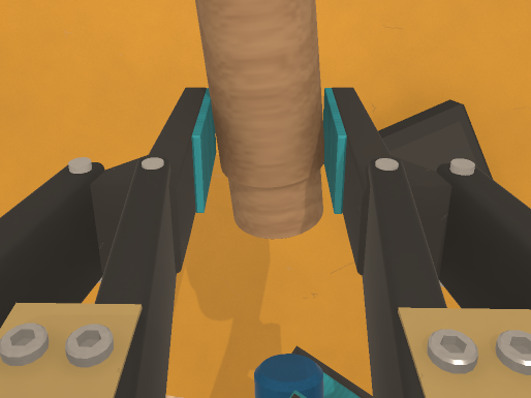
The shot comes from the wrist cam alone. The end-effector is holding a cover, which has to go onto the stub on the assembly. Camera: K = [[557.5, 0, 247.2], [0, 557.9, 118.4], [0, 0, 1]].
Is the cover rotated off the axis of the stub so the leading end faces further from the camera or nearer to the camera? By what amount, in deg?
22.1 degrees further
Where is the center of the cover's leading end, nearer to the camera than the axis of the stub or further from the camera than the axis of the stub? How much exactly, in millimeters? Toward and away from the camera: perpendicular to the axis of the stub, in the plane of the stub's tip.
2.9 mm further
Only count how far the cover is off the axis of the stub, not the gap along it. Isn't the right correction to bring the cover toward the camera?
Yes
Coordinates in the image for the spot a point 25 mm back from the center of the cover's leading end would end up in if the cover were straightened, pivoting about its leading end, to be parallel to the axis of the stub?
(275, 134)
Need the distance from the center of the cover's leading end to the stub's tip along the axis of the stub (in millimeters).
49.9
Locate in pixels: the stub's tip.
(288, 367)
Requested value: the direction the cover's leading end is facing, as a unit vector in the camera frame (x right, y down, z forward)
[0.11, 0.90, 0.42]
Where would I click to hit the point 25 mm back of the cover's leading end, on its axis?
(270, 143)
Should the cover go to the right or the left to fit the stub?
It should go to the right.
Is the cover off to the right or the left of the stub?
It's off to the left.
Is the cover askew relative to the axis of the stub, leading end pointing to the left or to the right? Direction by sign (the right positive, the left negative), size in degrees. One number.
3.4
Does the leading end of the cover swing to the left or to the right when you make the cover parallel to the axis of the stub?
Left
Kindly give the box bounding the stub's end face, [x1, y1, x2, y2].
[260, 353, 316, 382]
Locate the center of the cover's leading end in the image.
(278, 211)
